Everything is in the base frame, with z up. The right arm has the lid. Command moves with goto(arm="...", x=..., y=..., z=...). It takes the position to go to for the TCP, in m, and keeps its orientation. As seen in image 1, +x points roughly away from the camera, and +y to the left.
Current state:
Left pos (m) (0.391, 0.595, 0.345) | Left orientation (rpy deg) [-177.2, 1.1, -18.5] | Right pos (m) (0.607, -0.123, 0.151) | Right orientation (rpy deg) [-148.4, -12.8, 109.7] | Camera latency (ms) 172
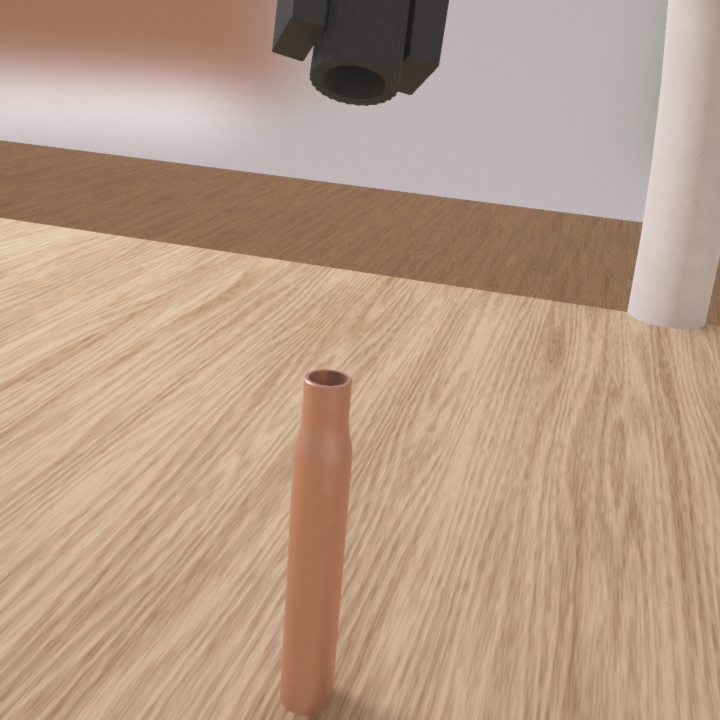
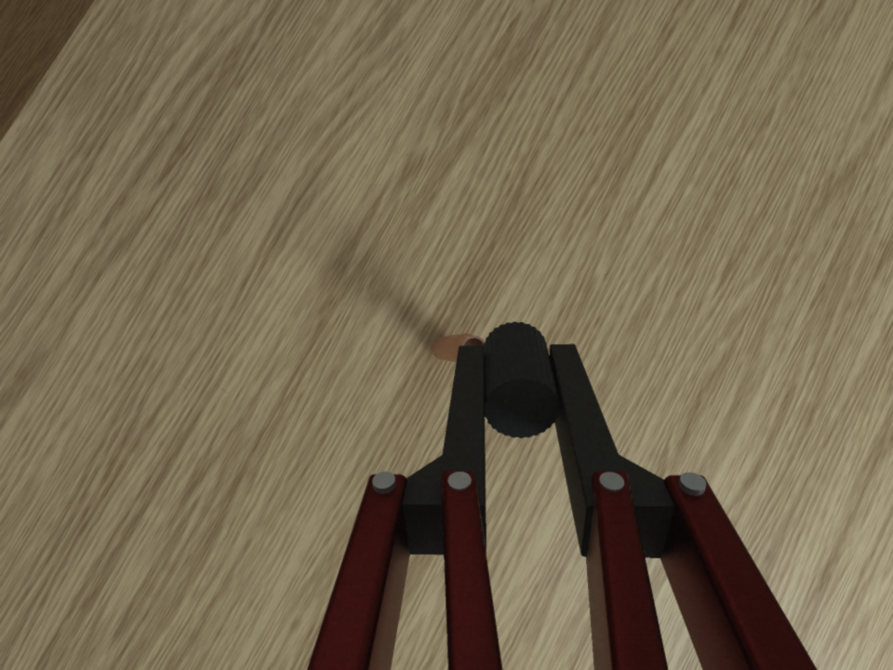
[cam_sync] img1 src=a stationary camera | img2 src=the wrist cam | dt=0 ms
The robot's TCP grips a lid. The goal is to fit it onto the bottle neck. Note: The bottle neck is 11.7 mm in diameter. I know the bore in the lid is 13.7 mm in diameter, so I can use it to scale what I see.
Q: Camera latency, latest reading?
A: 172 ms
